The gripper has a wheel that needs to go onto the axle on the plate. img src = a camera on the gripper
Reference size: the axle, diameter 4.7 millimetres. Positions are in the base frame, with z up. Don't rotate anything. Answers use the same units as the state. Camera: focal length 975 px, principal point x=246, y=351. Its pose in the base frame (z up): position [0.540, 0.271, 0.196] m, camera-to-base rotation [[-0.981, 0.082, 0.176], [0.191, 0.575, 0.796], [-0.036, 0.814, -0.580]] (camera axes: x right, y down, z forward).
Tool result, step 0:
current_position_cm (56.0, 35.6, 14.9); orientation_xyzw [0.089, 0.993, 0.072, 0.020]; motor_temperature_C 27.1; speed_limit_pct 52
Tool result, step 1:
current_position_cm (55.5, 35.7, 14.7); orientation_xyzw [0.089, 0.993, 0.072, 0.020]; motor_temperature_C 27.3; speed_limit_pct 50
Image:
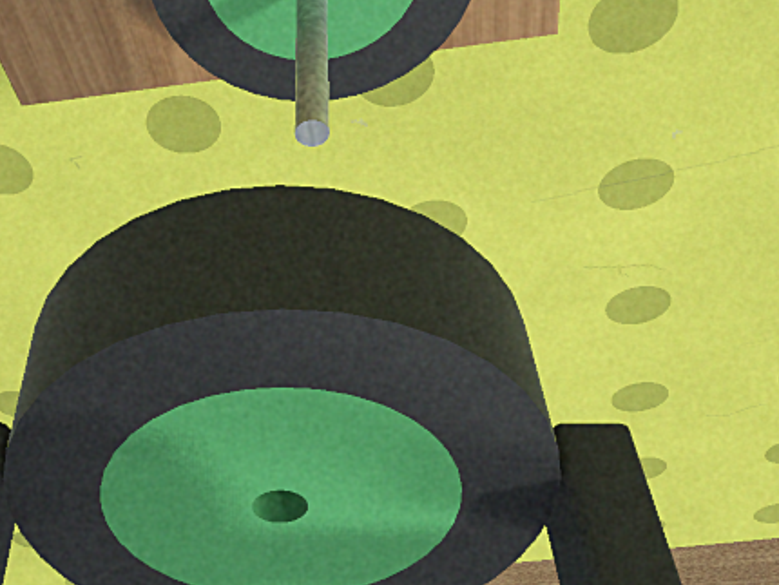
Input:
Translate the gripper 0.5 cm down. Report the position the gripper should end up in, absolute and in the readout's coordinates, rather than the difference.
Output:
(55.5, 35.7, 14.2)
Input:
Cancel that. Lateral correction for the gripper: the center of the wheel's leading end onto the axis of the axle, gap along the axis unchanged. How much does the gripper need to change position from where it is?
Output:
(-0.4, 0.3, 0.0)
